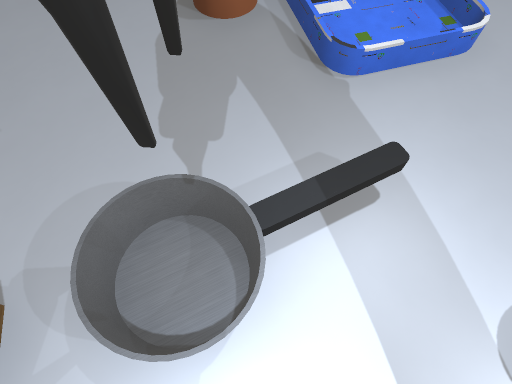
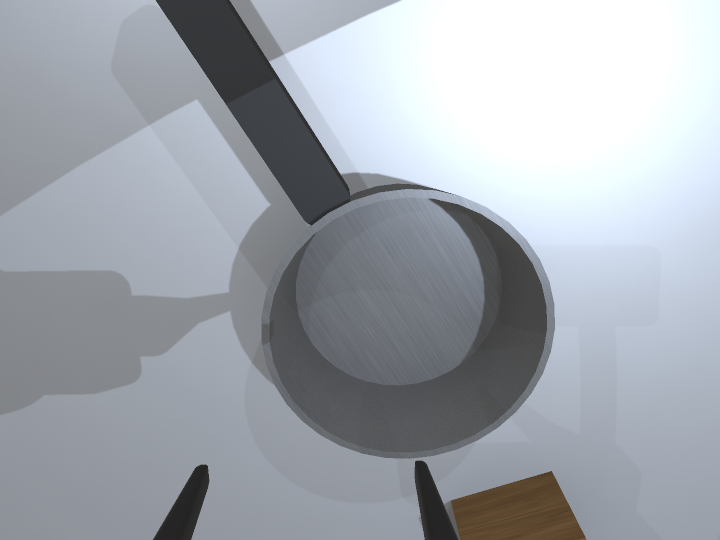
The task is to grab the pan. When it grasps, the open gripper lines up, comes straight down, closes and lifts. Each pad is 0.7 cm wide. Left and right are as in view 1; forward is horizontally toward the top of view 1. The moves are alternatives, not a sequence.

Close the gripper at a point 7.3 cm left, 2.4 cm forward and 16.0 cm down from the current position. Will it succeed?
No.

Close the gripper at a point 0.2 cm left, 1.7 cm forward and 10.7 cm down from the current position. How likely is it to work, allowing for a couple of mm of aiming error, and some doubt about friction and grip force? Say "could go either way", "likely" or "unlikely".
unlikely

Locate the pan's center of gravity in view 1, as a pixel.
(192, 263)
